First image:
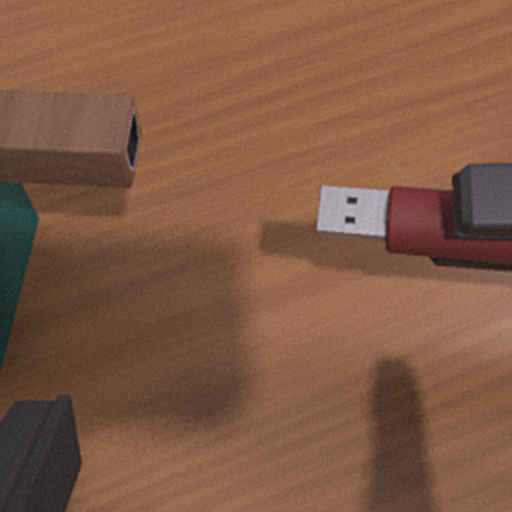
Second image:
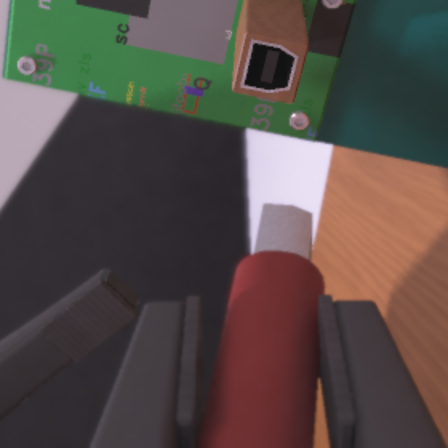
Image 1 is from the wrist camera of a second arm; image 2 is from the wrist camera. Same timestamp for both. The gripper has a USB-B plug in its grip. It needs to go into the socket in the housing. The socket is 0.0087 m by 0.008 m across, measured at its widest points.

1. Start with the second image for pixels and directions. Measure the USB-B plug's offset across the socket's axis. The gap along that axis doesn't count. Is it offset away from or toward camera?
Away
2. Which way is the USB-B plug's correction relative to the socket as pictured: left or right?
Left
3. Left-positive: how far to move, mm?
2 mm
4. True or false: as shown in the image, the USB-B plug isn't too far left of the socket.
True
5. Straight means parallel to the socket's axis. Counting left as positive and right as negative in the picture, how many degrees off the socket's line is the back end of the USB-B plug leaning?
7°
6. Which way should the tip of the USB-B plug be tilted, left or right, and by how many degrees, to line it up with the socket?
Left, 7 degrees
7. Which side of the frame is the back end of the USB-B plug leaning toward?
Left
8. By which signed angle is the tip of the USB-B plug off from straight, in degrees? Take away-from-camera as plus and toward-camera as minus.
-4°
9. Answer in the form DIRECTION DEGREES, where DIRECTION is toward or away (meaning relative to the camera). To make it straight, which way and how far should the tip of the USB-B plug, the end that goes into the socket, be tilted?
away 4
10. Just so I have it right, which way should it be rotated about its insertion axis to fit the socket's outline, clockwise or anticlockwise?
Clockwise
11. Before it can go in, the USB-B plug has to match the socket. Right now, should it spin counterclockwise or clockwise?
clockwise
